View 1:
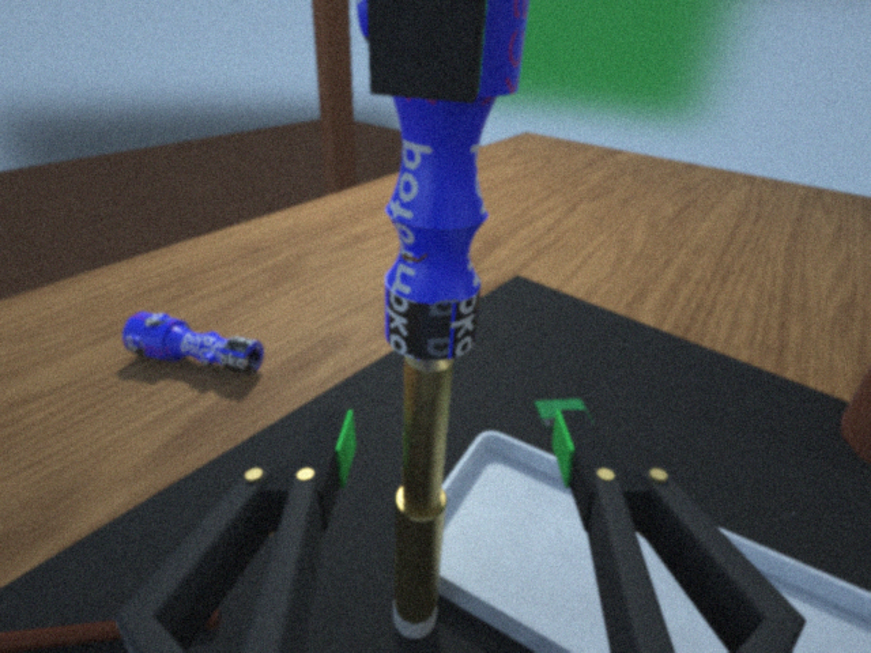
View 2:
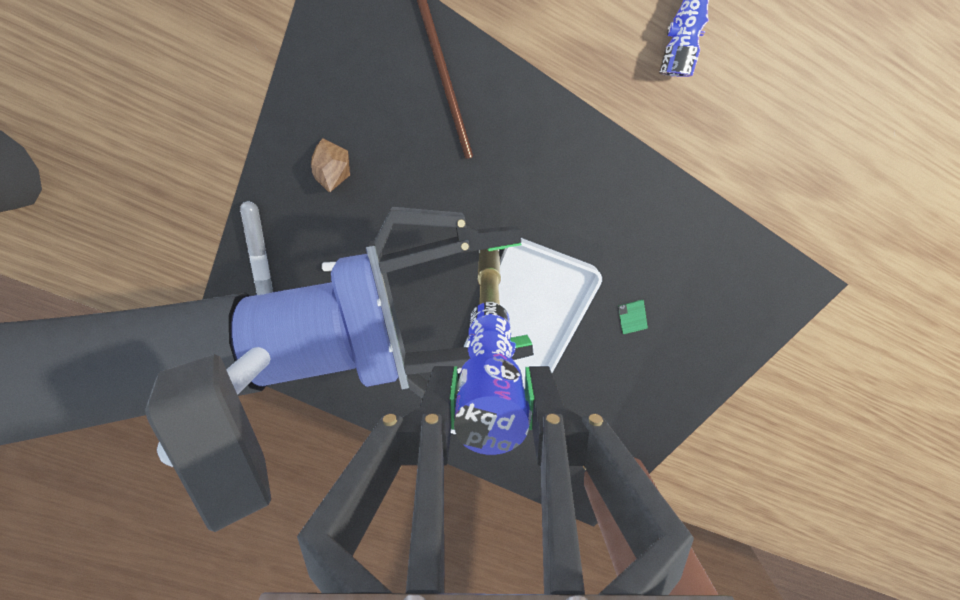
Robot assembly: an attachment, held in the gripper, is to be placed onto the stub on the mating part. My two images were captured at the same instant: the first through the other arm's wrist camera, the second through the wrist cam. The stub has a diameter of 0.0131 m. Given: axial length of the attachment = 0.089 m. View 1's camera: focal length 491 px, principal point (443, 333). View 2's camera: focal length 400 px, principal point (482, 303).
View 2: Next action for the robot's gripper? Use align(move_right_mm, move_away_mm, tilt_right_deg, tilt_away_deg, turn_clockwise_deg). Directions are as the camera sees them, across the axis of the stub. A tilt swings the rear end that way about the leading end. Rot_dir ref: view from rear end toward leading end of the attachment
align(0.0, 0.0, 0, 0, 0)
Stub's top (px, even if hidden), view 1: (429, 350)
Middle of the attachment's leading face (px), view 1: (430, 334)
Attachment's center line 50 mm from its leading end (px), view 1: (441, 132)
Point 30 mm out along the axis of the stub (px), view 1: (435, 246)
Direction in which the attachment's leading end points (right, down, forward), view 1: [-0.06, 0.83, 0.55]
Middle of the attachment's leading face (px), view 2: (489, 320)
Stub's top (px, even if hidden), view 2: (489, 316)
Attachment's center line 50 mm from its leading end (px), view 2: (490, 368)
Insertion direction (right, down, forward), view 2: [0.01, -0.42, 0.91]
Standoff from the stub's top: 5.2 mm
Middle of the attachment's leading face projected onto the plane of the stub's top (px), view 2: (489, 316)
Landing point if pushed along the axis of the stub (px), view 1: (429, 350)
